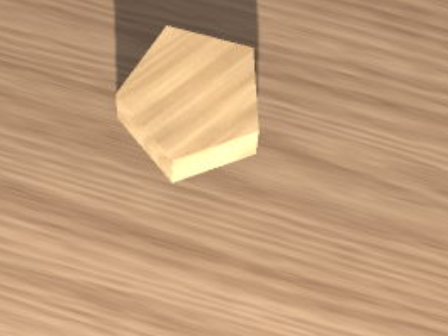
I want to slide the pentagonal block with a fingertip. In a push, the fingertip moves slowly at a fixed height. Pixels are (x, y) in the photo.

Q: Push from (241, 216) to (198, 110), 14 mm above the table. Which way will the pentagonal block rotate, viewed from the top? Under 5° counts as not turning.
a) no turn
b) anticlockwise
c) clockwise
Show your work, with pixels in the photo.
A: In the photo, it goes mostly up.
The center of mass is at (193, 103).
The push's line passes through the center of mass.
Pushing up, through the center of mass, slides it with almost no turn.
Answer: a
